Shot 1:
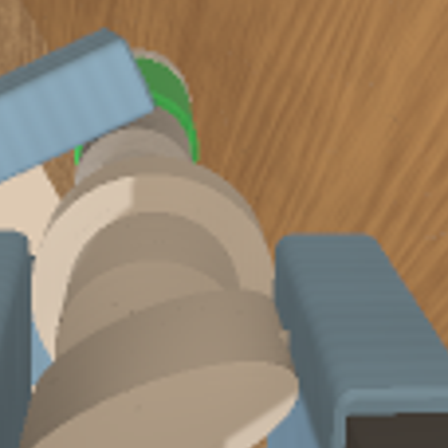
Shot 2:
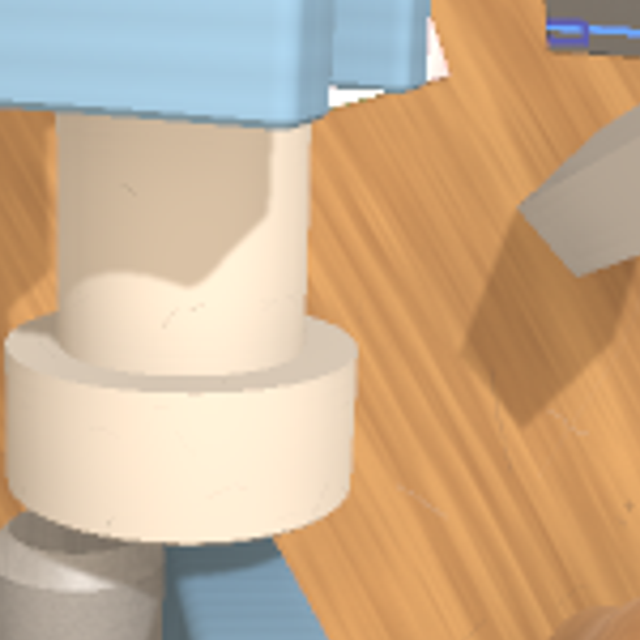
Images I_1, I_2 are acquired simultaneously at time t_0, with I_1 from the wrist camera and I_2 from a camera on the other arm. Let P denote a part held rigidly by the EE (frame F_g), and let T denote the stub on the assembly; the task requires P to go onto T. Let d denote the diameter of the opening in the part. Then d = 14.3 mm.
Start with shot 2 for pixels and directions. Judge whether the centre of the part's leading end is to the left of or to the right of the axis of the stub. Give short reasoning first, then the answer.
Leading end at (178, 479), stub at (73, 527)
Gap along the axis ≈ 4.4 mm
Pushed straight on, it lands at (176, 534)
Its miss has a component of 103.0 px right
Scale that way ≈ 13.46 px/mm
Offset = 103.0 / 13.46 = 7.7 mm
Answer: right
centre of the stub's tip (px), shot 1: (135, 192)
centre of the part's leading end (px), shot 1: (153, 267)
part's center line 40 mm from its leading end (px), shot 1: (152, 400)
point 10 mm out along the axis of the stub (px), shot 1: (134, 214)
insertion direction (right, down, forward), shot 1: [-0.01, -0.15, 0.99]
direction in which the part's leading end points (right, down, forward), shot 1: [0.00, -0.13, 0.99]
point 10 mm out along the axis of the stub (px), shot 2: (75, 400)
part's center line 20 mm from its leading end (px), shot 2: (182, 208)
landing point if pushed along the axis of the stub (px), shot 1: (153, 256)
